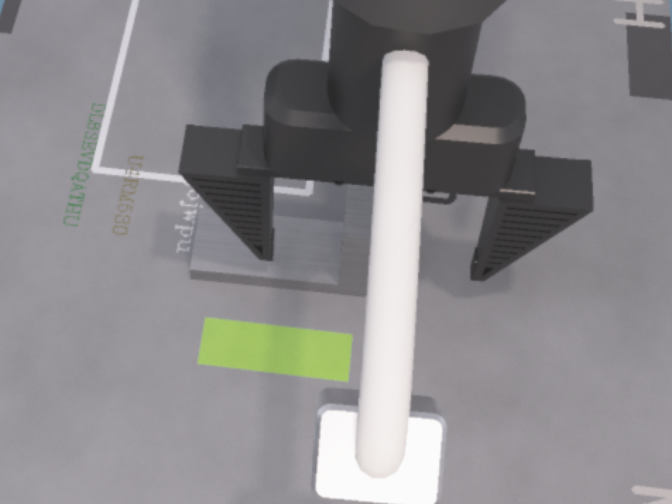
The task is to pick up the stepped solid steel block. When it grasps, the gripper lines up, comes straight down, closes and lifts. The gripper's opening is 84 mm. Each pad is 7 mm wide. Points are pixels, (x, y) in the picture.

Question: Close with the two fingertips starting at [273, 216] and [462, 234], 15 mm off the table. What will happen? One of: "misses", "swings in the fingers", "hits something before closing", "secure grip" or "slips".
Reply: secure grip
